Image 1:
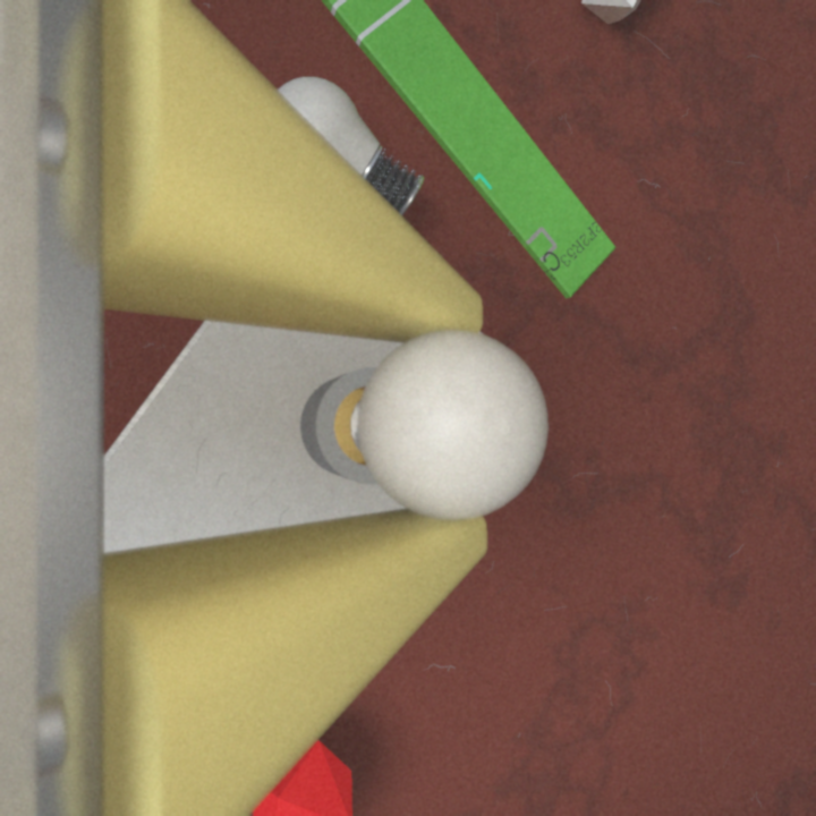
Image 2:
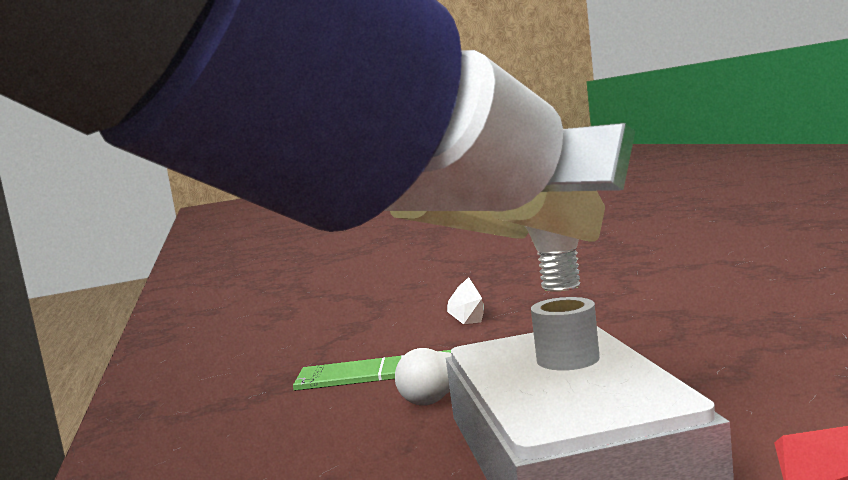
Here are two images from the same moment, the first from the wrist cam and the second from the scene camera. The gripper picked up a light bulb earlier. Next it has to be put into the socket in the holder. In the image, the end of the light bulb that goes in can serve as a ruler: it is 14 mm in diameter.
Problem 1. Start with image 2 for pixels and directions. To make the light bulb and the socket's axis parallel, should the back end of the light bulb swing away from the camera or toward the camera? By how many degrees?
0 degrees
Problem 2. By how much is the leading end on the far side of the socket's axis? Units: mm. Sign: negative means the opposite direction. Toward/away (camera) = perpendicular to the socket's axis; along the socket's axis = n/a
0.3
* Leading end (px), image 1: (386, 425)
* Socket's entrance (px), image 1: (374, 425)
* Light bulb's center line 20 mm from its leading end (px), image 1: (426, 424)
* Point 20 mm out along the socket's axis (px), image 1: (408, 425)
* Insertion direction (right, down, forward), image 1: [-0.32, 0.03, 0.95]
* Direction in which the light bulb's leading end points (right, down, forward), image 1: [-0.32, 0.03, 0.95]
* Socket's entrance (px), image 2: (562, 305)
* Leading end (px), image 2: (560, 286)
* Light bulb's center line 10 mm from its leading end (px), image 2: (558, 258)
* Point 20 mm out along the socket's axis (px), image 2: (556, 250)
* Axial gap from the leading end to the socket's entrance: 6.9 mm
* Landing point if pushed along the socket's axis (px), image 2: (562, 305)
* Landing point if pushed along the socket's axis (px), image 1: (376, 425)
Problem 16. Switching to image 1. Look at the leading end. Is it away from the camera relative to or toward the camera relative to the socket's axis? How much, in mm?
0.3 mm away
